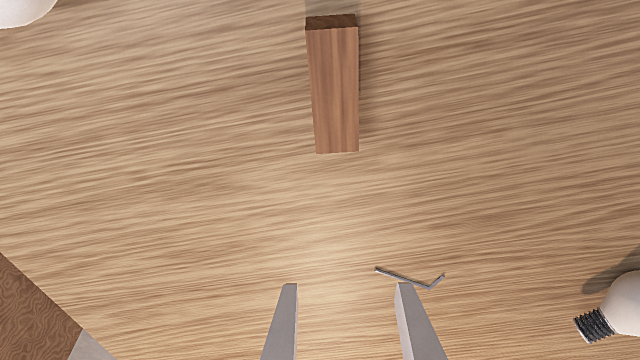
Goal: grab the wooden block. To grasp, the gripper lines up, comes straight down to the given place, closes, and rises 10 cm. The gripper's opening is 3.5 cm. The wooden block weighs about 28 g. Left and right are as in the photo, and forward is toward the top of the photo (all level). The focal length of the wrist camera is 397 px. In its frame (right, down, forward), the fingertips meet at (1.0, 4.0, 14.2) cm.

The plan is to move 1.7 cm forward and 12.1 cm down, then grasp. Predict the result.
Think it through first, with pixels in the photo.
Open fingertips: (303, 92) and (365, 91)
Their height above the table: 2.0 cm
Way in: clear.
The fingers overlap it by 0.3 cm from their tips.
Width at the pads: 2.7 cm
Once gripped, the pads press on it head-on.
Weight: about 28 g
Center of mass: (334, 88), 0.2 cm horizontally from the middle of where it's gripped
The pads can hold that.
Answer: It's held firmly, and lifts cleanly.

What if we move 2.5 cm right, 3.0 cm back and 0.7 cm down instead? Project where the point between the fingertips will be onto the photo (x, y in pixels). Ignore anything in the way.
(402, 319)

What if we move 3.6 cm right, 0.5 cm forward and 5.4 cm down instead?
(418, 184)

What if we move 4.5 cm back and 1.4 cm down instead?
(340, 325)

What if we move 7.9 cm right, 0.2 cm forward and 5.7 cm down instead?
(507, 183)

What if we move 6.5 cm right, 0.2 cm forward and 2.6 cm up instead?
(565, 355)

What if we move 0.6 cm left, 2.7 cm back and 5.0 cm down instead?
(327, 238)

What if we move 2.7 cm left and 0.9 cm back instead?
(272, 307)

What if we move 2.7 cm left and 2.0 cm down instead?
(275, 249)
